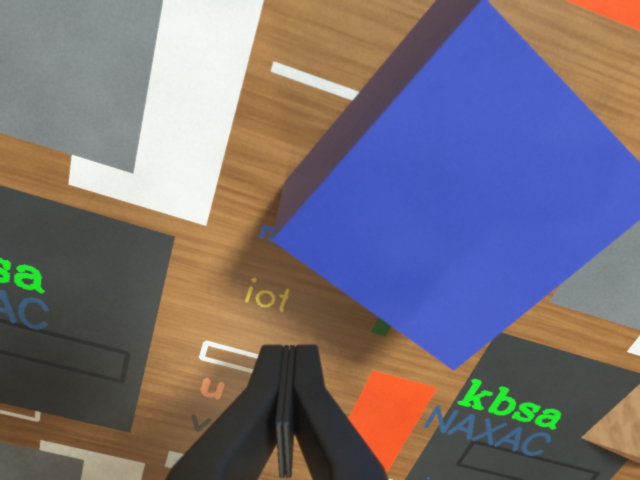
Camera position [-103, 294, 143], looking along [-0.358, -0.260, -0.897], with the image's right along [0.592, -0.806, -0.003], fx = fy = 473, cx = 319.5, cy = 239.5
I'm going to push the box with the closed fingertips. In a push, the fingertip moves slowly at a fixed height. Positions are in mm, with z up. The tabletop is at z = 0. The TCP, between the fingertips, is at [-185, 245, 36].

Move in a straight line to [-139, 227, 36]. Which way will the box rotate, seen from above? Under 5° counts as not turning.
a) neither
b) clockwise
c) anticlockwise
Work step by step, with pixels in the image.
The push goes from [290, 370] to [441, 293].
In the image, it goes mostly right.
The center of mass is at [445, 187]. Projected to the push's height, it's at [458, 207].
The push's line passes below the center of mass.
Pushing right, below the center of mass, turns it counterclockwise.
Answer: c

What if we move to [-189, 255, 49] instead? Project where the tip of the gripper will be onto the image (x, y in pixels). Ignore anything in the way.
[248, 396]

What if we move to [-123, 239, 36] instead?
[449, 225]

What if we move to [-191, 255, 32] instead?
[251, 358]
